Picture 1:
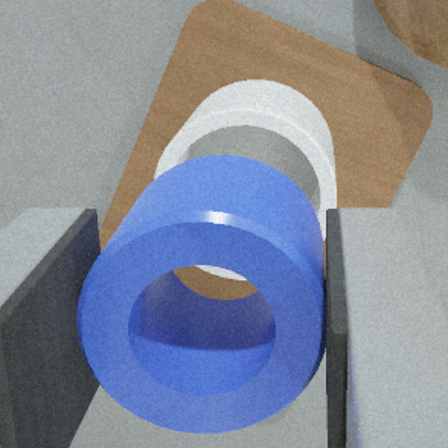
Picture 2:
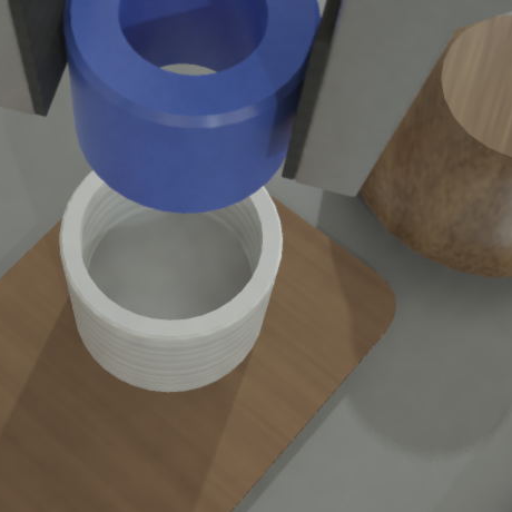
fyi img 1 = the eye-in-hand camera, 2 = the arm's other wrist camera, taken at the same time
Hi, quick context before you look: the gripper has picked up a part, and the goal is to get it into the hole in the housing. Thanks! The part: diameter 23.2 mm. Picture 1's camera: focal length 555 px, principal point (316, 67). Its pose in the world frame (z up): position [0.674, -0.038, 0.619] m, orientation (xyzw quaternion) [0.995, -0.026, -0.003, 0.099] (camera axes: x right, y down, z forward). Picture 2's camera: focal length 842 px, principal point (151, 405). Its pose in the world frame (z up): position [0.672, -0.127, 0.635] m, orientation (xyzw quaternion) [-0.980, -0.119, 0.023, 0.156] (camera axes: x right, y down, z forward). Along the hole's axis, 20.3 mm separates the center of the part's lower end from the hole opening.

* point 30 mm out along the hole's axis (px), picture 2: (175, 75)
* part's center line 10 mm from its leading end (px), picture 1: (210, 300)
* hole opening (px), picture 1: (244, 198)
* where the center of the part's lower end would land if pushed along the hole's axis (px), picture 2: (179, 216)
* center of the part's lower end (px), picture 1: (224, 248)
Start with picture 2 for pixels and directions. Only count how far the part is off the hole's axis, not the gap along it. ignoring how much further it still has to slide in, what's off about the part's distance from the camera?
it's too far
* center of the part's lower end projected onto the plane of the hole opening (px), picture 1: (246, 180)
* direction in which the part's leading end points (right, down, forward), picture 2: [-0.02, 0.30, 0.95]
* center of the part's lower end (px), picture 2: (184, 116)
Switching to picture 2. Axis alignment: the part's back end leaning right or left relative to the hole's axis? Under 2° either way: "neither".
neither
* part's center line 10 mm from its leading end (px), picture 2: (189, 49)
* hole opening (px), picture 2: (170, 235)
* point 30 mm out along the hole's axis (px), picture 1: (206, 324)
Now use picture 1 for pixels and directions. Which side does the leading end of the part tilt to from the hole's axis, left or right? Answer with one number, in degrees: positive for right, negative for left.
-1
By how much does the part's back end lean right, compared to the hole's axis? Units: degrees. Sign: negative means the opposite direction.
1
